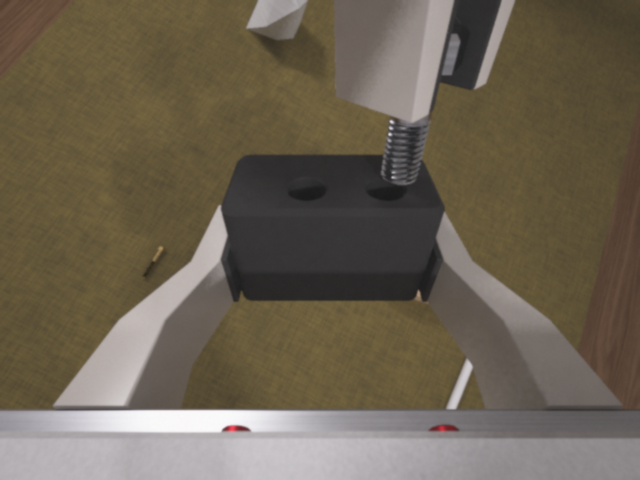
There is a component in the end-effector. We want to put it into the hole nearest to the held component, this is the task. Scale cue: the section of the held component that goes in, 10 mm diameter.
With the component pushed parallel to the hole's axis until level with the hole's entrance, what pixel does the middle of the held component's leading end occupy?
[398, 179]
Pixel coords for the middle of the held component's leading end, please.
[398, 176]
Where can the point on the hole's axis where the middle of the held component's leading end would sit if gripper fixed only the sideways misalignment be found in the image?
[385, 185]
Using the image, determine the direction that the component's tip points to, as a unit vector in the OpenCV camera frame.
[0.00, 0.73, 0.68]
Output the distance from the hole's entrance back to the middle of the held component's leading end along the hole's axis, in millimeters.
0.8 mm
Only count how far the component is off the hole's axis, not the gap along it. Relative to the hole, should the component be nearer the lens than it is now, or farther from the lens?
Nearer
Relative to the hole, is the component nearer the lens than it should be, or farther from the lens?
Farther
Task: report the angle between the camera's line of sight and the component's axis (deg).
59 degrees
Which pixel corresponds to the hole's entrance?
[385, 188]
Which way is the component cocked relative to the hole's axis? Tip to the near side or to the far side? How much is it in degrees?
0 degrees
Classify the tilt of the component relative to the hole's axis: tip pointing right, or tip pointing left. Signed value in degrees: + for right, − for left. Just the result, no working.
0
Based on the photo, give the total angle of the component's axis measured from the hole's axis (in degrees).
0 degrees
